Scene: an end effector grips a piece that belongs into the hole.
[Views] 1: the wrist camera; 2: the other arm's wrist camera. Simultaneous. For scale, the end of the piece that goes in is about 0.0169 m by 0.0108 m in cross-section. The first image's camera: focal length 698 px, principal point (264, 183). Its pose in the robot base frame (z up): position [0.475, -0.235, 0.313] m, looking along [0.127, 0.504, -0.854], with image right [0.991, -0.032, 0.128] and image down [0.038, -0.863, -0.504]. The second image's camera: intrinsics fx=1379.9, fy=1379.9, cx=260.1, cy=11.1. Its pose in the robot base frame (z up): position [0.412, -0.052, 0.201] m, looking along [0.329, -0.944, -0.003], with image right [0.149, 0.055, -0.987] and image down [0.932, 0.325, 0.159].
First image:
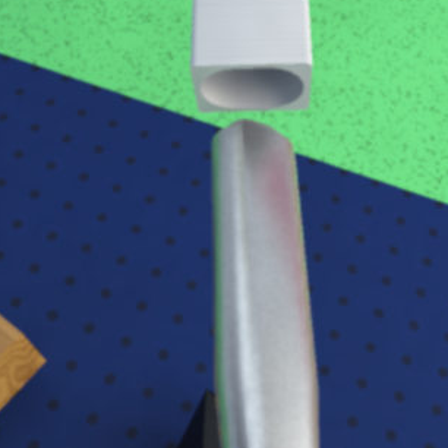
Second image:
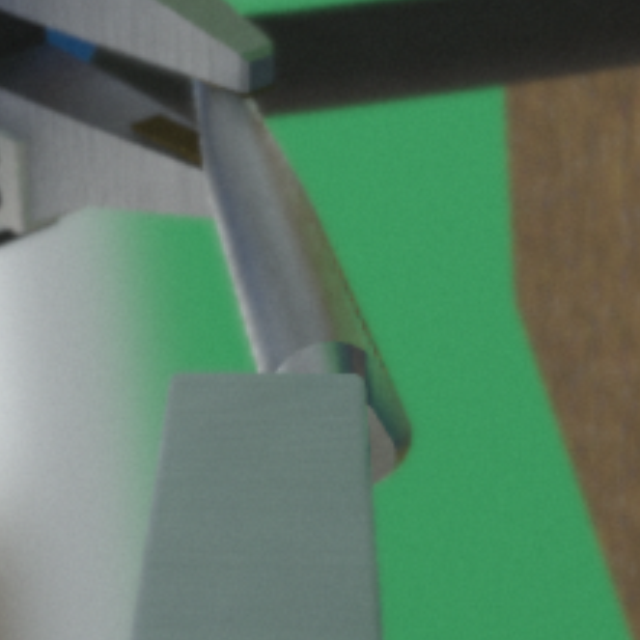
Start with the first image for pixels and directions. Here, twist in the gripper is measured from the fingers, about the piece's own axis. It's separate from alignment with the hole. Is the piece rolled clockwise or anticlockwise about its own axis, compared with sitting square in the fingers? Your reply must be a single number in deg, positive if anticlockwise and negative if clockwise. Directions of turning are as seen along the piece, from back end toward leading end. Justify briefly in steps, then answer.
Across its leading end, its midline runs from (229, 125) to (274, 138)
Square in the fingers, that would run from (226, 133) to (277, 130)
So it's rolled about 28° clockwise
So: -28
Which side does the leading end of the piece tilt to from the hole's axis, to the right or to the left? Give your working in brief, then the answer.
Leading end at (252, 132)
50 mm back along its center line: (265, 373)
If it were straight, that would be at (256, 389)
The difference has a component of 9.8 px to the right
At about 6.11 px/mm, that's 9.8 / 6.11 = 1.6 mm
Its back end leans asin(1.6 / 50) = 2° that way, so its leading end points to the left
So: Left
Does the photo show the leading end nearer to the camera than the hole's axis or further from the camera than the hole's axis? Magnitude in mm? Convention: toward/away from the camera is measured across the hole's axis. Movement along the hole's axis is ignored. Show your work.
The first image: leading end at (252, 132), hole at (252, 89)
The second image: leading end at (351, 443), hole at (267, 484)
Let g be the gap along the axis, d the offset away from the first image's camera, and s the offset to the right in the first image
s ≈ -0.2 mm
In the first image it looks 8.5 mm out along the axis: 0.84 g + 0.55 d = 8.5
In the second image it looks 7.3 mm across the axis (right is positive): 1.0 d + 0.06 s = 7.3
Solving: g = 5.3 mm, d = 7.3 mm
So: Further, 7.3 mm
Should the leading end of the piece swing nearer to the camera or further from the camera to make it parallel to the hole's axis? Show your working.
If it were straight, the piece would be seen about 60° from end-on
It's seen about 50° from end-on
Its back end leans 60 - 50 = 10° nearer to the camera, so its leading end points further from the camera
So: Nearer
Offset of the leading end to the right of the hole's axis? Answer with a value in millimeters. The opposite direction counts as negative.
-0.2
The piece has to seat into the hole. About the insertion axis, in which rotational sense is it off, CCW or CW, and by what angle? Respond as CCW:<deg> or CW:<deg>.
CW:28
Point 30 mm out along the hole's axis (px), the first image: (254, 233)
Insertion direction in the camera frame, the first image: [-0.02, -0.90, 0.43]
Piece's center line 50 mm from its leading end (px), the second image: (262, 203)
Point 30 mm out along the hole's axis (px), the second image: (274, 298)
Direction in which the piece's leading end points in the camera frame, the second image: [0.16, 0.30, -0.94]
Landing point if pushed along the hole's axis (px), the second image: (353, 482)
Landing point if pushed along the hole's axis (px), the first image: (251, 109)
